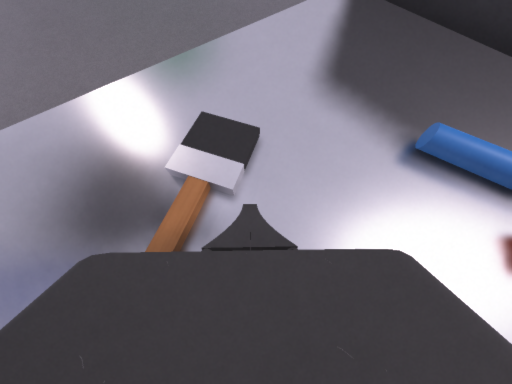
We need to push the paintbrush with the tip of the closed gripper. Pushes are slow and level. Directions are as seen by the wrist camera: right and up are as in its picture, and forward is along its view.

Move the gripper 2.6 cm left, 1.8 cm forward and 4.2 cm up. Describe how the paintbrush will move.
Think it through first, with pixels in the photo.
The push goes from (249, 208) to (221, 160).
In the photo, it goes mostly up.
The center of mass is at (200, 181).
The push's line passes right of the center of mass.
Pushing up, right of the center of mass, turns it counterclockwise.
Answer: It slides, and turns counterclockwise by about 15° (seen from above).
